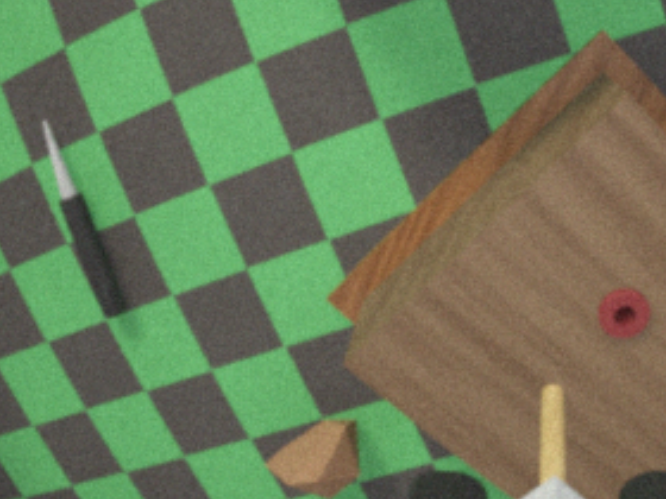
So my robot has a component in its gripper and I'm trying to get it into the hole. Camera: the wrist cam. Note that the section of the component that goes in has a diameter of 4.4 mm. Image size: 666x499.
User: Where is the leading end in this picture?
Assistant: (553, 393)
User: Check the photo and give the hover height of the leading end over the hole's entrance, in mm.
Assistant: 32.7
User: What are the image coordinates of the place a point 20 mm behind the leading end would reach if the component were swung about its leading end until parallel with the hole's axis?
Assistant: (563, 450)
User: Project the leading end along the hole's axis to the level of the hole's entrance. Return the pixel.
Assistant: (540, 323)
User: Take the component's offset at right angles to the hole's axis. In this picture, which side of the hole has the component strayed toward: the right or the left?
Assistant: It has strayed toward the left.
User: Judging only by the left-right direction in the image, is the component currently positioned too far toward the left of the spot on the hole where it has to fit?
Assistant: Yes
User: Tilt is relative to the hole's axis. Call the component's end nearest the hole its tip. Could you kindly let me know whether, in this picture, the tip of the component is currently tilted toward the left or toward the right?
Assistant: The tip is tilted toward the right.
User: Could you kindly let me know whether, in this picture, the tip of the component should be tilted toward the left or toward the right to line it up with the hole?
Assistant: The tip should be tilted toward the left.
